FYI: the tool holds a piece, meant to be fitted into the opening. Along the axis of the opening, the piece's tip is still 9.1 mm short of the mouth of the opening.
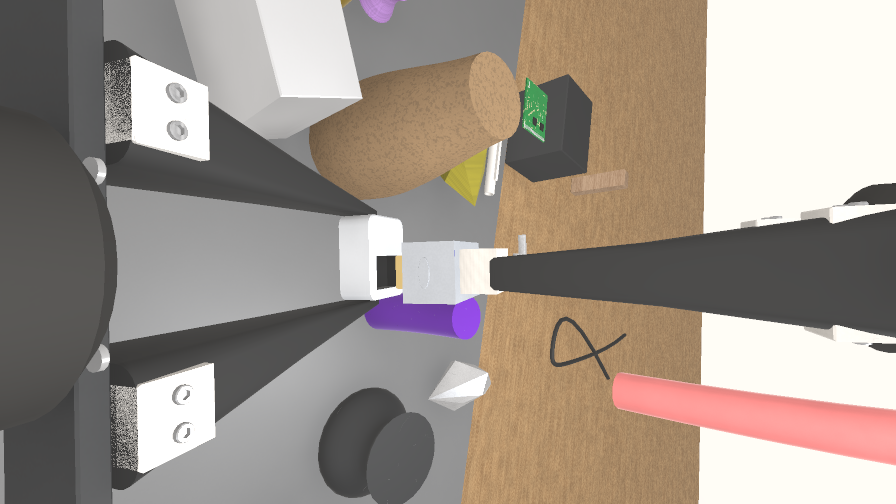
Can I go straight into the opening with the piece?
Yes. It's lined up and straight, so slide it straight in.
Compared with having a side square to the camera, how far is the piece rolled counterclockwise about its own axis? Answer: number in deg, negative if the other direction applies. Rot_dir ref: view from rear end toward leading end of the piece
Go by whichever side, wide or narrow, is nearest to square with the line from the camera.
2
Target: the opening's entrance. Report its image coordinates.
(389, 271)
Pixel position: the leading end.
(406, 271)
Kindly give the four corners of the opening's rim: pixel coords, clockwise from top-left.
(376, 255), (399, 255), (400, 285), (377, 290)
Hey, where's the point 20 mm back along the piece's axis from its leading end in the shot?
(445, 270)
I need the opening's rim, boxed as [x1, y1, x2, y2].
[376, 255, 400, 290]
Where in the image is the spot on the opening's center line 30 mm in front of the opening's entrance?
(447, 270)
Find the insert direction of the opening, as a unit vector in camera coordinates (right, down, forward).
[-0.95, 0.03, 0.32]
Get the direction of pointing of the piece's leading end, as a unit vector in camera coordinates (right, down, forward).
[-0.95, 0.03, 0.31]
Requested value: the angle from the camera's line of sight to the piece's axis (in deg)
66
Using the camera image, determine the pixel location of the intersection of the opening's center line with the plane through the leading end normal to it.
(406, 271)
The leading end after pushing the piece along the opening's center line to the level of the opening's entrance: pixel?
(389, 271)
